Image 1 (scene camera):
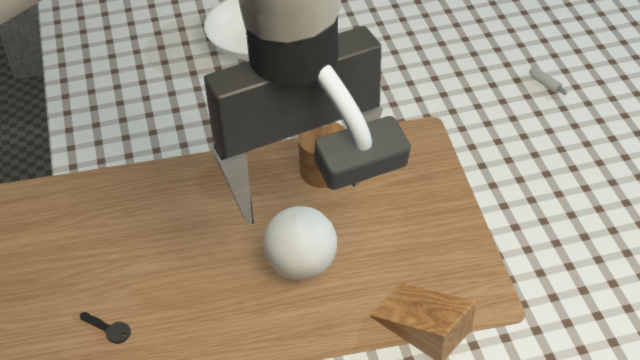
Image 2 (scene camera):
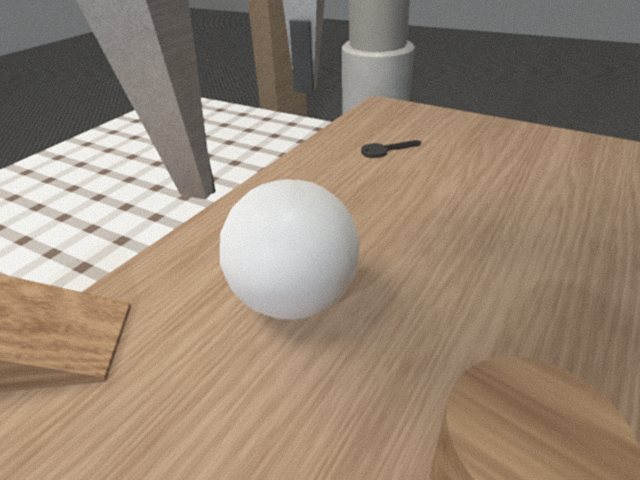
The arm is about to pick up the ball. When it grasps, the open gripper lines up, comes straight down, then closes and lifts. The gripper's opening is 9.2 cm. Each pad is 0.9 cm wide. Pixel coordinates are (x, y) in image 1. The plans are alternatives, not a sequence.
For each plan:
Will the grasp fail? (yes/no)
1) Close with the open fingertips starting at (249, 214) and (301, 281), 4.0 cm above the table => yes
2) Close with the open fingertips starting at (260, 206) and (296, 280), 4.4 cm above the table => yes
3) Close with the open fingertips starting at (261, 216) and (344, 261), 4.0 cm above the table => no
